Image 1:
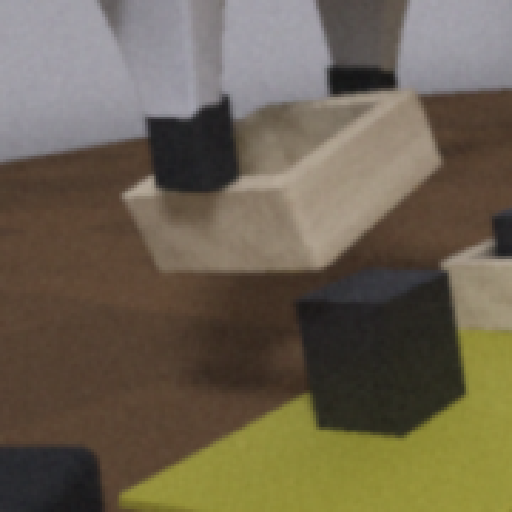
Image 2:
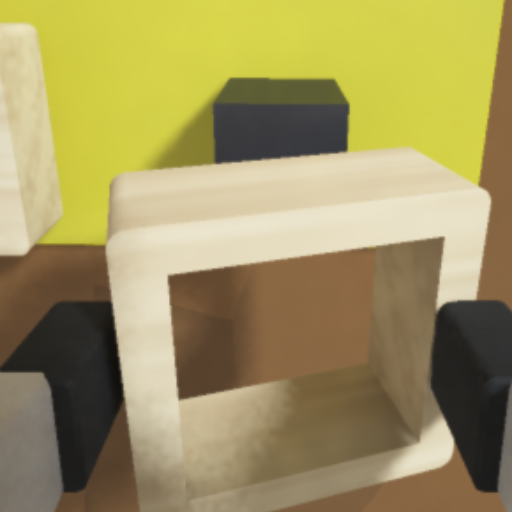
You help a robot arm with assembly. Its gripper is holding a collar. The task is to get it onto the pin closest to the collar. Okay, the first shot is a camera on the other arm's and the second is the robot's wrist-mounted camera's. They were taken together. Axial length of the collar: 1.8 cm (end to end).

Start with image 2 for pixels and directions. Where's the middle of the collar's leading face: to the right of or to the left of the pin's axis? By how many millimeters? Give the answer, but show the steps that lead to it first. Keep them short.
Leading end at [275, 295], pin at [280, 168]
Gap along the axis ≈ 14.8 mm
Pushed straight on, it lands at [276, 251]
Its miss has a component of 2.0 px to the left
Scale that way ≈ 5.6 px/mm
Offset = 2.0 / 5.6 = 0.4 mm
=> left, 0.4 mm

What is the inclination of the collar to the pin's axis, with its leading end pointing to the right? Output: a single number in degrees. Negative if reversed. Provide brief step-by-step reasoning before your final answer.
Leading end at [275, 295]
10 mm back along its center line: [294, 334]
If it were straight, that would be at [273, 334]
The difference has a component of 20.2 px to the right
At about 7.18 px/mm, that's 20.2 / 7.18 = 2.8 mm
Its back end leans asin(2.8 / 10) = 16° that way, so its leading end points to the left
=> -16

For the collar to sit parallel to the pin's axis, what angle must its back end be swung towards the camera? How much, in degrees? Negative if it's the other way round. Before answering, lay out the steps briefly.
Leading end at [275, 295]
10 mm back along its center line: [294, 334]
If it were straight, that would be at [273, 334]
The difference has a component of 0.9 px further from the camera
At about 6.07 px/mm, that's 0.9 / 6.07 = 0.1 mm
Its back end leans asin(0.1 / 10) = 1° that way, so its leading end points nearer to the camera
=> 1

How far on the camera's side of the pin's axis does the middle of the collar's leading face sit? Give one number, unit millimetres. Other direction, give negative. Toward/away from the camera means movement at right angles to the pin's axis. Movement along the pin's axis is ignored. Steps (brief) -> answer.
Image 2: leading end at [275, 295], pin at [280, 168]
Image 1: leading end at [305, 215], pin at [372, 284]
Let g be the gap along the axis, d the offset away from image 2's camera, and s the offset to the right in image 2
s ≈ -0.4 mm
In image 2 it looks 19.9 mm out along the axis: 0.32 g + 0.95 d + 0.01 s = 19.9
In image 1 it looks 17.0 mm out along the axis: 0.97 g + 0.16 d - 0.17 s = 17.0
Solving: g = 14.8 mm, d = 16.0 mm
=> -16.0
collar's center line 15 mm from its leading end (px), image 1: [278, 152]
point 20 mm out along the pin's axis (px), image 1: [357, 190]
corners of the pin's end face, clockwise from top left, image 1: [293, 299], [365, 269], [449, 270], [381, 302]
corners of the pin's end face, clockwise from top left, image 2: [212, 103], [349, 104], [343, 229], [217, 228]
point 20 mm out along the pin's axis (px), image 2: [279, 214]
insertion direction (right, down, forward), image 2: [0.02, -0.33, 0.94]
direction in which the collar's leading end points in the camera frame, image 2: [-0.27, -0.34, 0.90]
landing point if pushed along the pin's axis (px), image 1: [316, 282]
